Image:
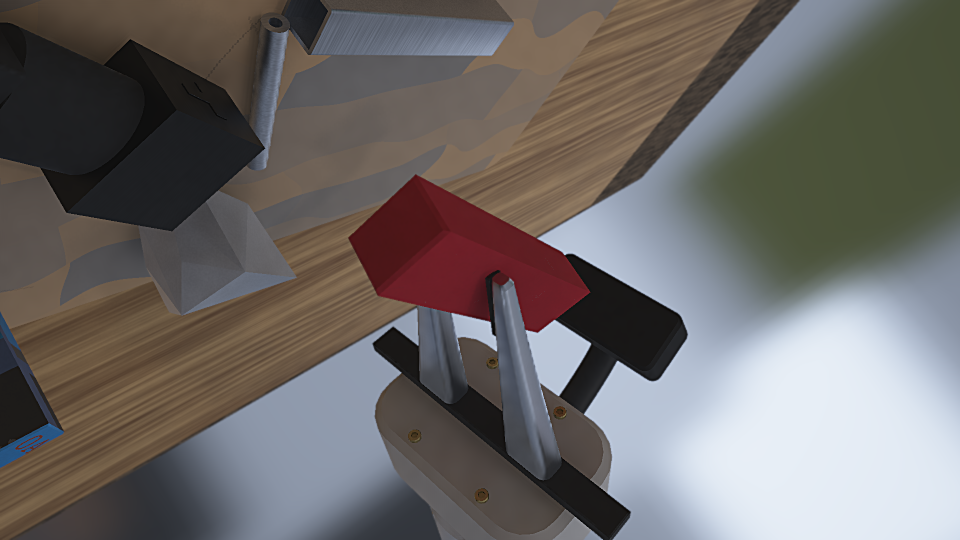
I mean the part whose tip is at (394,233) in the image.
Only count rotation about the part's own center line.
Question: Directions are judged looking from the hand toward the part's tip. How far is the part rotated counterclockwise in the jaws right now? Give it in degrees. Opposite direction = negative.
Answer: 23
